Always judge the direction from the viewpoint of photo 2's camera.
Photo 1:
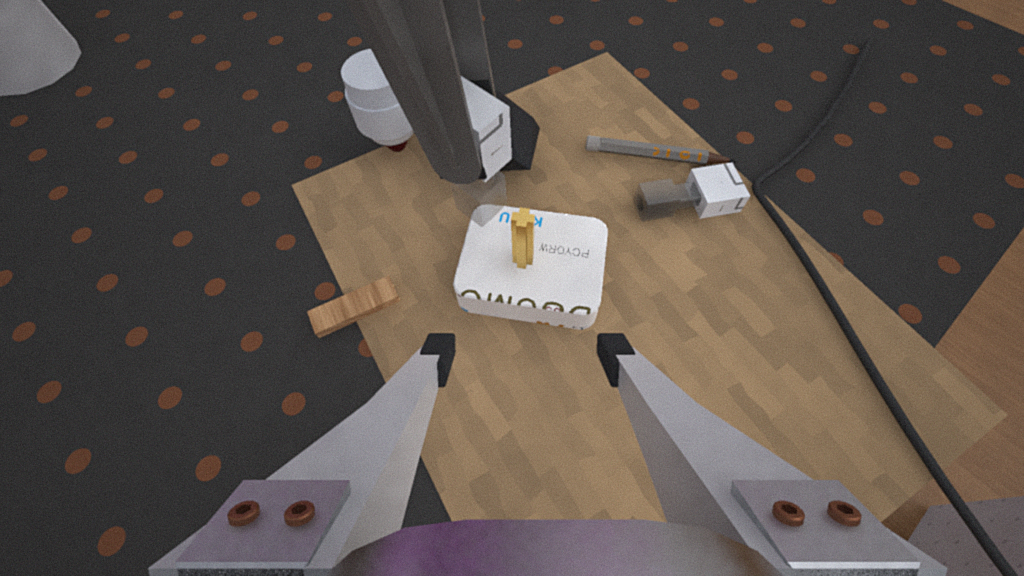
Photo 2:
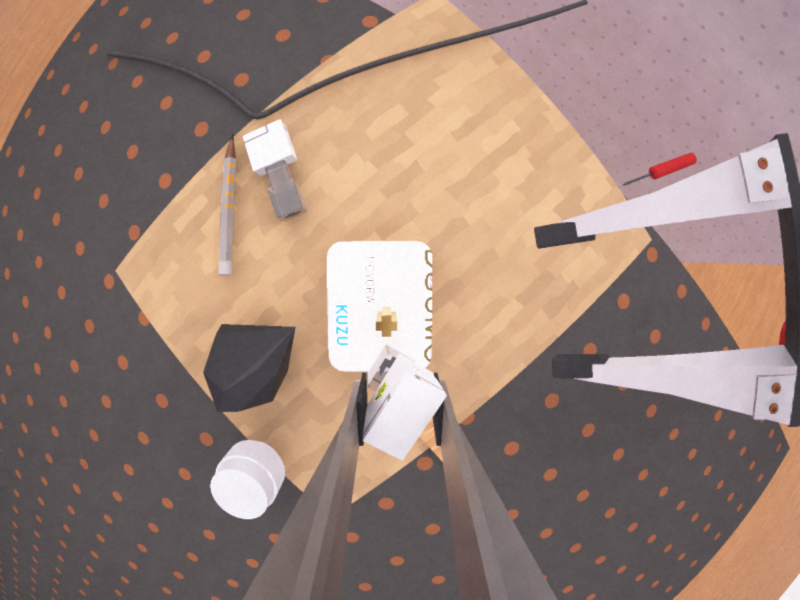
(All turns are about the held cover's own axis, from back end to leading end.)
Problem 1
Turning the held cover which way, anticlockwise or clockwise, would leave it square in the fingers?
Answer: Anticlockwise
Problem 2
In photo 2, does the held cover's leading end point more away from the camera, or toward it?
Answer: Away
